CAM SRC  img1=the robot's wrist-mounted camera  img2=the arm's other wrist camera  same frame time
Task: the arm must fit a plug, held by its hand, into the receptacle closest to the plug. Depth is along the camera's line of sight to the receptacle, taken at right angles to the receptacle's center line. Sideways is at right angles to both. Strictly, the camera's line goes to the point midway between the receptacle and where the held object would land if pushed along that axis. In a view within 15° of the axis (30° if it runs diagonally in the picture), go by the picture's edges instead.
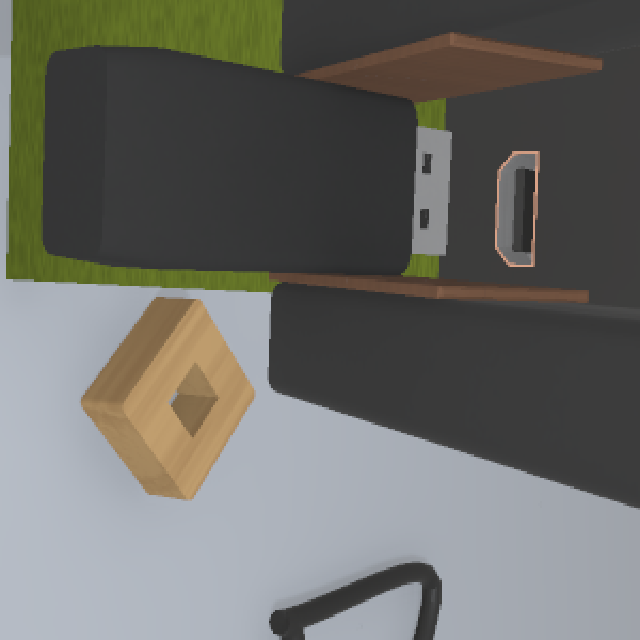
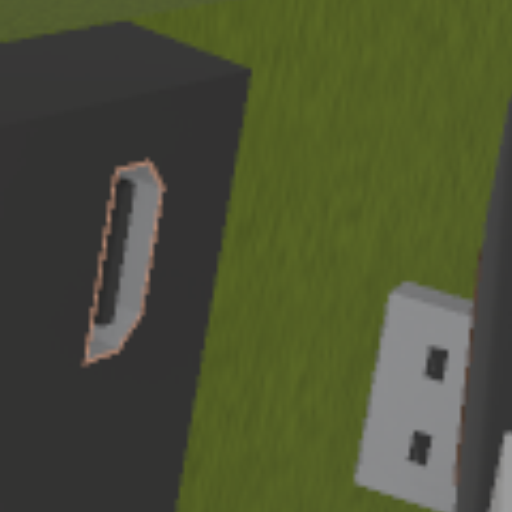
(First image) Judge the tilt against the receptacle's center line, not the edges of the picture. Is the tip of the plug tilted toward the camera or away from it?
toward

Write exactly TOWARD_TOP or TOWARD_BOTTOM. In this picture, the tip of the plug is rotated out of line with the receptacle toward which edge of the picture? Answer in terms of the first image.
TOWARD_TOP

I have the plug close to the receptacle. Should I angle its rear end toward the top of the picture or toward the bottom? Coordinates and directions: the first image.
Top
